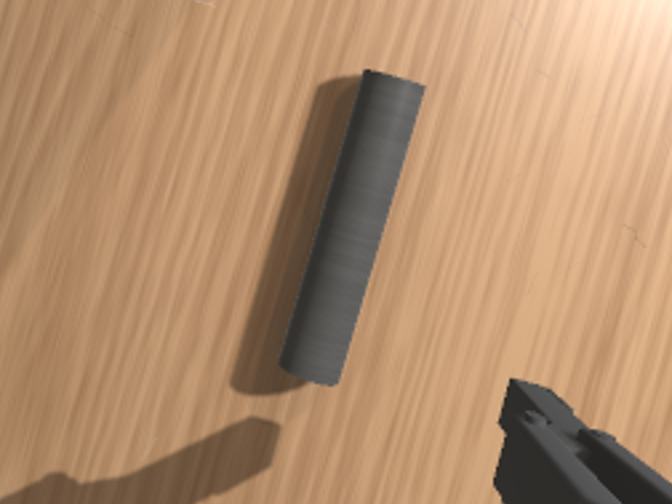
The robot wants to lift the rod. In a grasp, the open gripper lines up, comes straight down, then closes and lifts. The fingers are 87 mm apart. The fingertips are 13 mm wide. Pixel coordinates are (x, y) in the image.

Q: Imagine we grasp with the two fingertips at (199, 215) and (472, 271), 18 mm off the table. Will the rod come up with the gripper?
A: No
